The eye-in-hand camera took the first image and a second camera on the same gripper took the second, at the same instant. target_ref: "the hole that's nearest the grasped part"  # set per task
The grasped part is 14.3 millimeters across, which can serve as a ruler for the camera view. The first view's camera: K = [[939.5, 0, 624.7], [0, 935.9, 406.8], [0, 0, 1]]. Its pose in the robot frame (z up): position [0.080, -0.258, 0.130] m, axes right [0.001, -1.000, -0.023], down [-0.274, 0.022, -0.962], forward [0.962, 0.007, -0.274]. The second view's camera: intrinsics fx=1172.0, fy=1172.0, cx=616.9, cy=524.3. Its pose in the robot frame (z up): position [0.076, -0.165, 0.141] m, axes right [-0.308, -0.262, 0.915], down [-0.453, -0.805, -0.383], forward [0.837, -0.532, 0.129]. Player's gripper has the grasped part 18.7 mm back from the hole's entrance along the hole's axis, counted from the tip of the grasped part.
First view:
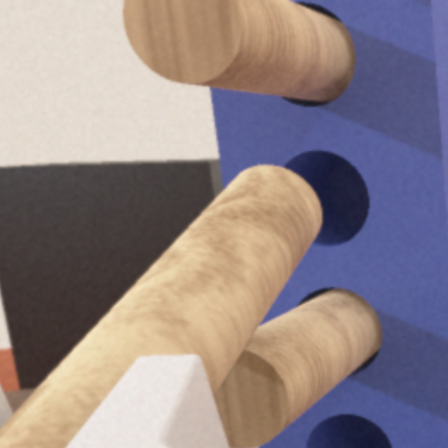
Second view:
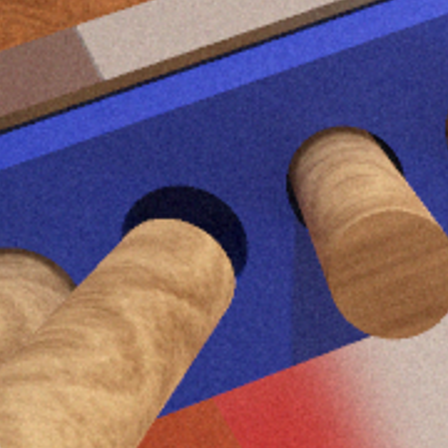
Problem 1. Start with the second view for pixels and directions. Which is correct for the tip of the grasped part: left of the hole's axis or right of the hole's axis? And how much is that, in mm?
left, 1 mm
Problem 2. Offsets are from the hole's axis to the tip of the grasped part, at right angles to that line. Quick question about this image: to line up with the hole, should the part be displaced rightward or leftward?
It should be displaced rightward.
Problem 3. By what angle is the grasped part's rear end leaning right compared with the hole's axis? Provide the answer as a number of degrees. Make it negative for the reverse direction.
-17
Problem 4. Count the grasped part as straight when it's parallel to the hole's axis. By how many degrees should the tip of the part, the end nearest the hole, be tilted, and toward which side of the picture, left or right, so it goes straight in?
17° to the left
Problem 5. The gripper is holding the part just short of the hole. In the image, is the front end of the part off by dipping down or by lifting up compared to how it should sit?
up
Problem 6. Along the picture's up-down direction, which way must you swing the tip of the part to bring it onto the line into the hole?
Downward
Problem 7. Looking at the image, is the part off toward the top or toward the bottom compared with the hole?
It's off toward the top of the image.
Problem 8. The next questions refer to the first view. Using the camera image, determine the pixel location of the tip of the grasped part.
[275, 209]
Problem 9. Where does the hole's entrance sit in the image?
[321, 199]
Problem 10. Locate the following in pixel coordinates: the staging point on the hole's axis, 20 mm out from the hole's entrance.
[281, 207]
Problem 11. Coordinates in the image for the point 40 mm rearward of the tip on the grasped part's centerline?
[177, 334]
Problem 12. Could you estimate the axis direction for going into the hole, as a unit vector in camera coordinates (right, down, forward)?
[0.00, -0.27, 0.96]
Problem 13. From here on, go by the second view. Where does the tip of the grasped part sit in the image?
[176, 274]
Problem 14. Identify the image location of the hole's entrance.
[185, 246]
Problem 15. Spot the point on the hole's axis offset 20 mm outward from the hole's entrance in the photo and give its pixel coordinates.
[185, 287]
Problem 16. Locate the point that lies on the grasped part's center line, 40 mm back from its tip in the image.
[53, 431]
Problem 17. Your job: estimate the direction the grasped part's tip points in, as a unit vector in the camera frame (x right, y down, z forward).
[-0.01, -0.56, 0.83]
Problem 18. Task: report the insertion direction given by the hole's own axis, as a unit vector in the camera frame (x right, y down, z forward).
[-0.31, -0.45, 0.84]
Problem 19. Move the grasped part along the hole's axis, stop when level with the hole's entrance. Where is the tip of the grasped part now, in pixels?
[177, 237]
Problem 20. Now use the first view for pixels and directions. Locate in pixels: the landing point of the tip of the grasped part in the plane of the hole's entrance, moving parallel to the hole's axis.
[313, 202]
